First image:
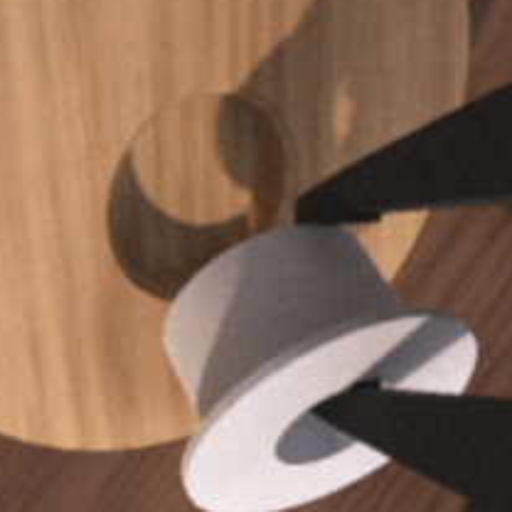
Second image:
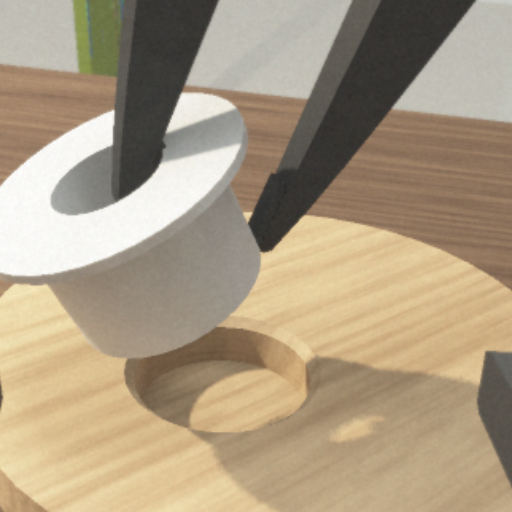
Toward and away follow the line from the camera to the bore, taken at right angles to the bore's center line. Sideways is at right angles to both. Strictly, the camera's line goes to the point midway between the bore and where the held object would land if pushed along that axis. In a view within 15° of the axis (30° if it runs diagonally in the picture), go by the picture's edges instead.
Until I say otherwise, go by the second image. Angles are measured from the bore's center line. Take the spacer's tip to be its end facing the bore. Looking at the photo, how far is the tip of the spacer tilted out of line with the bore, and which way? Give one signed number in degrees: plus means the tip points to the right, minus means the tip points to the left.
23.5°
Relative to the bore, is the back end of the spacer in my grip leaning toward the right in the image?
No
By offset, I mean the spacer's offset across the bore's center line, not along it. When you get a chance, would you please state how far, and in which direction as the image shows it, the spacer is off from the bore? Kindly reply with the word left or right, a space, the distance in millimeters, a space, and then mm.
left 10.7 mm
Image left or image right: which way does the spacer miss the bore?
Image left
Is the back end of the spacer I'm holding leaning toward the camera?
Yes.
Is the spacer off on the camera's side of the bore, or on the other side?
the camera's side
